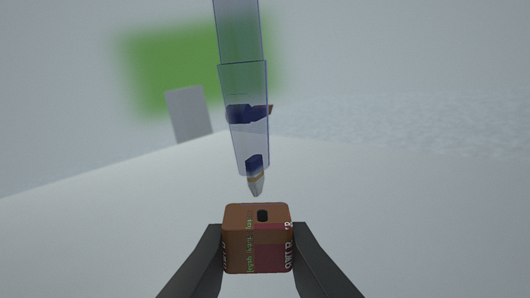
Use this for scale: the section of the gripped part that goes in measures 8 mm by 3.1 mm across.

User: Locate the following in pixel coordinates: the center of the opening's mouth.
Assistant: [262, 215]
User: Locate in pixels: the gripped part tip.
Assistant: [257, 194]
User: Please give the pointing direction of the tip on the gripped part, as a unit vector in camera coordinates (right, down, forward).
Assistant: [0.10, 0.96, 0.25]
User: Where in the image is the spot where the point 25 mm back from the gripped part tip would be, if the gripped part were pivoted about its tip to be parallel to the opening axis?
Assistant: [256, 111]
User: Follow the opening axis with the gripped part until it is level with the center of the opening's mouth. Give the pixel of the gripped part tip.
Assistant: [258, 228]
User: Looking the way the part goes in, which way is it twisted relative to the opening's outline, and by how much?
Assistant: Clockwise, 24°
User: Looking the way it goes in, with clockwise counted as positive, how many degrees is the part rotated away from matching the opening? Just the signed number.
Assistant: +24
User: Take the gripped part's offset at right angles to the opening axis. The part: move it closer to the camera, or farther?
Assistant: Farther
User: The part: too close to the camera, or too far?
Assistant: Too close
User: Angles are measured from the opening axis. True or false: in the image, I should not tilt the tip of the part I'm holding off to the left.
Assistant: False
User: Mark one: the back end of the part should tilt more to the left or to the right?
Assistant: right
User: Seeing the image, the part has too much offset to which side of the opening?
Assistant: The left
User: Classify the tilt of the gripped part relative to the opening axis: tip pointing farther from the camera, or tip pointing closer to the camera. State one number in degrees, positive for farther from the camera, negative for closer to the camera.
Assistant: -2
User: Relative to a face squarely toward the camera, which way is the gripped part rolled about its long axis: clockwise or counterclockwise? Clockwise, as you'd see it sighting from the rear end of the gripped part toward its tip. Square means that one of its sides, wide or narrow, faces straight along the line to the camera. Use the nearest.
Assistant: Clockwise
